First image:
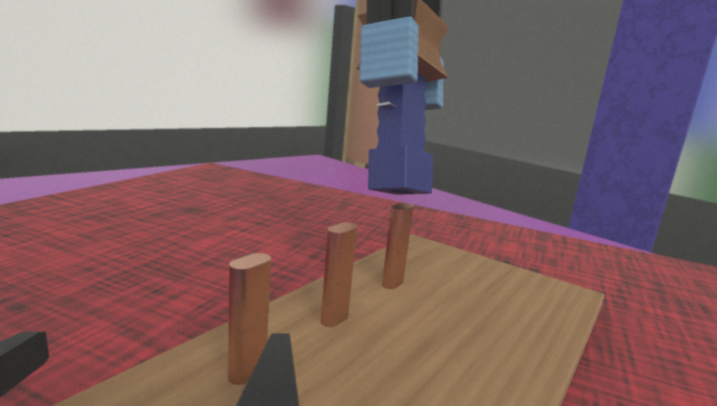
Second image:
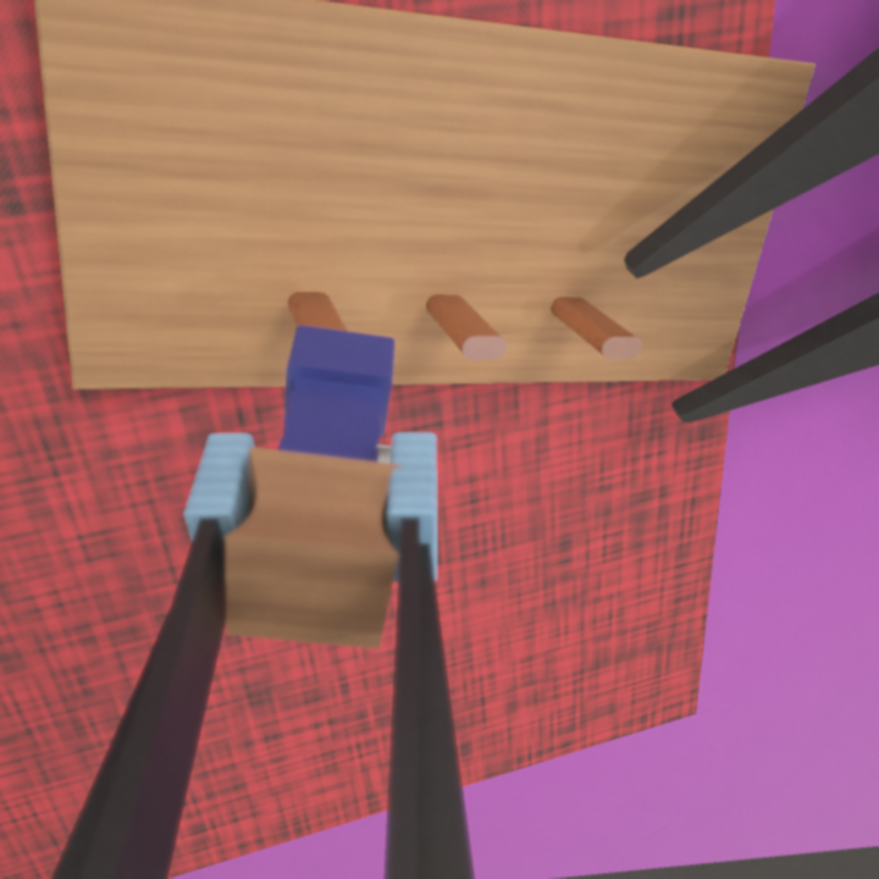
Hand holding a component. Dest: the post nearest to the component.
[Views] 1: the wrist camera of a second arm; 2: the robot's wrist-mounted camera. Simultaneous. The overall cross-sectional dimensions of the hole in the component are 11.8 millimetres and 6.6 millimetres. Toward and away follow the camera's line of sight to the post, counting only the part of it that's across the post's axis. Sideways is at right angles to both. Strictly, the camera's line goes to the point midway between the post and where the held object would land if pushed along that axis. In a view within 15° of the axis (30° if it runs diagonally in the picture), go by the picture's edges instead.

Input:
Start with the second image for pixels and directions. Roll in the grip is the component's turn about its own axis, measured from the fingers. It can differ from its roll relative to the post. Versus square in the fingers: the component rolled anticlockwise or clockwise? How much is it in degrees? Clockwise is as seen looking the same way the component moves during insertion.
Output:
Clockwise, 10 deg
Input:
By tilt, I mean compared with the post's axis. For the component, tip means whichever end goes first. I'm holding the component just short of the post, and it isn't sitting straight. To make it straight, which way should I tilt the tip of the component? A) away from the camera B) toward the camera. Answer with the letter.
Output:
A
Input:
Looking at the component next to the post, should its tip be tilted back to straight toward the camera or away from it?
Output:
Its tip should be tilted back away from the camera.
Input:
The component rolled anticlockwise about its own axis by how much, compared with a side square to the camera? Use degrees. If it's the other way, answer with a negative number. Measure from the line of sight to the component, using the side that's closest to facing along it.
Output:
2
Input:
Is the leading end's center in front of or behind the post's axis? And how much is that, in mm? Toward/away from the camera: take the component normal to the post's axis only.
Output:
Behind, 1.3 mm
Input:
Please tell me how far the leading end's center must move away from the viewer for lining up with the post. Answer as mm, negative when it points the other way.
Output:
-1.3
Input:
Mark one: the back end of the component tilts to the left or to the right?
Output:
left
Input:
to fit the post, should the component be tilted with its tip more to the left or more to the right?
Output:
left
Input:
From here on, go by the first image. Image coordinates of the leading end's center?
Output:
(400, 191)
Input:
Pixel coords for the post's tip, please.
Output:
(402, 206)
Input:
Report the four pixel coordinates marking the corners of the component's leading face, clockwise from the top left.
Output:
(366, 189), (405, 187), (433, 193), (396, 195)
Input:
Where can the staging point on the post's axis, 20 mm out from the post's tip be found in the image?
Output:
(409, 151)
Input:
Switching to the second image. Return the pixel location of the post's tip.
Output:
(330, 348)
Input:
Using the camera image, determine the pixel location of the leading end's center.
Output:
(343, 360)
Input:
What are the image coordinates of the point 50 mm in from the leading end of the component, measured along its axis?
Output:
(317, 535)
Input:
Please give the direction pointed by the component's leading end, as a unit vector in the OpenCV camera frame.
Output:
[0.01, -0.66, 0.75]
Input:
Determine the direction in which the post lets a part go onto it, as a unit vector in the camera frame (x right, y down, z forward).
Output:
[-0.28, -0.46, 0.84]
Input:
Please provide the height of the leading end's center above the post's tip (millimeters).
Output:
5.6 mm
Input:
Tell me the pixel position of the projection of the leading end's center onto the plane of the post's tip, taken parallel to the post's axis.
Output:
(338, 350)
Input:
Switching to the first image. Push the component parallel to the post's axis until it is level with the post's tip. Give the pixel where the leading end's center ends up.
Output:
(398, 206)
